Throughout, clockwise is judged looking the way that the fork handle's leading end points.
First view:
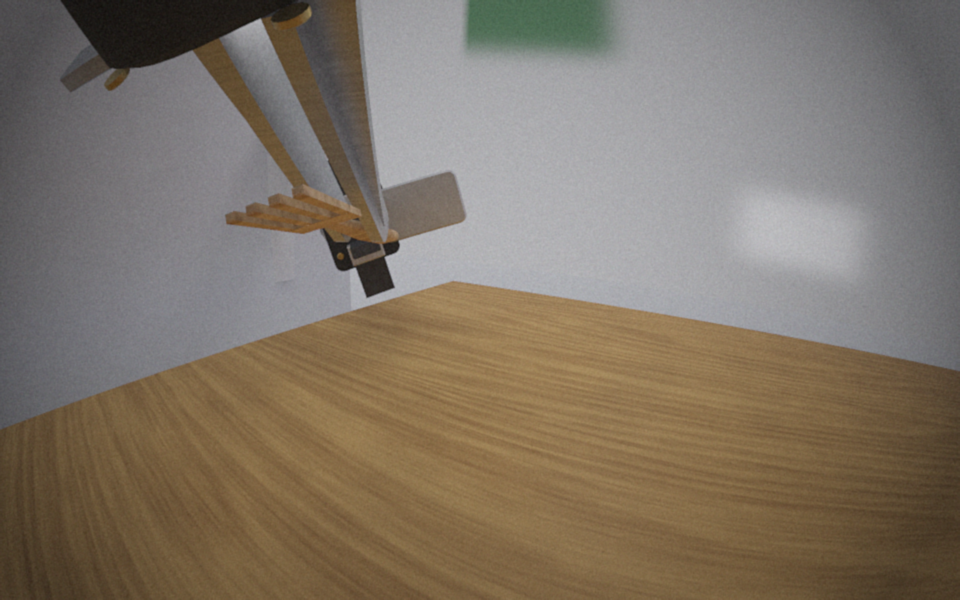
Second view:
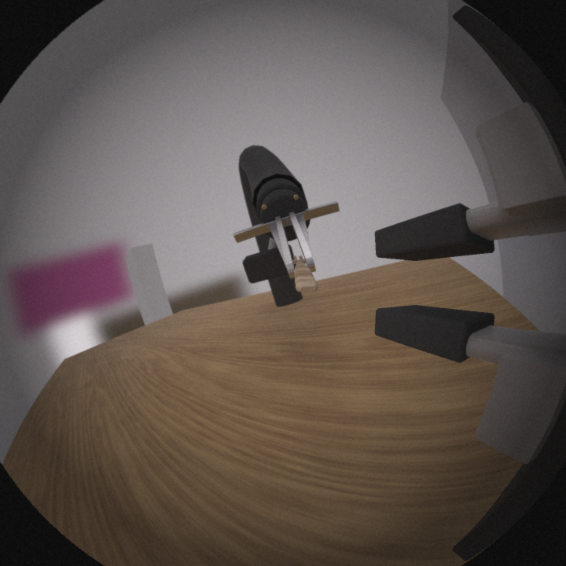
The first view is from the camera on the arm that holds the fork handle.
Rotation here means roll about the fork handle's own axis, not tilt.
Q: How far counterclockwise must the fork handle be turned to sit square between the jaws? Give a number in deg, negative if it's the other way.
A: -15

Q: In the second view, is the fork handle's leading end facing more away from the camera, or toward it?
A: Toward

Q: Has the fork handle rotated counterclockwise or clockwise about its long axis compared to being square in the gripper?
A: Counterclockwise
